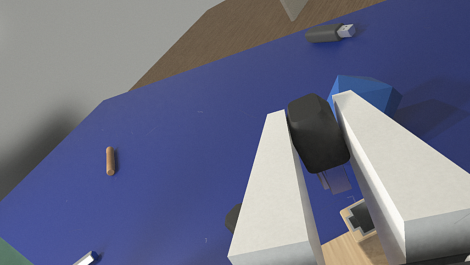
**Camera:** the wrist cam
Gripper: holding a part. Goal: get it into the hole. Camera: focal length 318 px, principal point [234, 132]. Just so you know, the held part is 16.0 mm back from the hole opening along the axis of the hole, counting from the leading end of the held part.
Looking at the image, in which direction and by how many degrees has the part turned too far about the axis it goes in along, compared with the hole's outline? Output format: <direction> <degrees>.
clockwise 9
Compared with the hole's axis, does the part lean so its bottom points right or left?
left
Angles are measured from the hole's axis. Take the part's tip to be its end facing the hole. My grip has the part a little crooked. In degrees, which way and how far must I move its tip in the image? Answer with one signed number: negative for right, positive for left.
-5°
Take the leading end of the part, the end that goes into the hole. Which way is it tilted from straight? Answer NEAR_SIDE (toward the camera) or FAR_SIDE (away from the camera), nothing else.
FAR_SIDE
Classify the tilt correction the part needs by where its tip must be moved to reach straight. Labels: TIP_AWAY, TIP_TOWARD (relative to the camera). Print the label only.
TIP_TOWARD
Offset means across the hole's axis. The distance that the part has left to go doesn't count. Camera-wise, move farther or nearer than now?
Nearer
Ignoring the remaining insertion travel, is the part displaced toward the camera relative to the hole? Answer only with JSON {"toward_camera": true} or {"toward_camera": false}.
{"toward_camera": false}
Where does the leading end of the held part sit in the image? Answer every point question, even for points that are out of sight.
[338, 179]
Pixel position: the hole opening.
[365, 216]
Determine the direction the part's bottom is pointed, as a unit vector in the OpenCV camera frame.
[0.47, 0.70, 0.54]
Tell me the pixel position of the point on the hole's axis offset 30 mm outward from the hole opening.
[331, 162]
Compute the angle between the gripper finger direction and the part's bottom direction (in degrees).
90°
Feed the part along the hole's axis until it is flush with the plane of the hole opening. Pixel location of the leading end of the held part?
[355, 206]
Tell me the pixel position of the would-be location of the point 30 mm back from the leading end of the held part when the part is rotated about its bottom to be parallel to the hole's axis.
[299, 119]
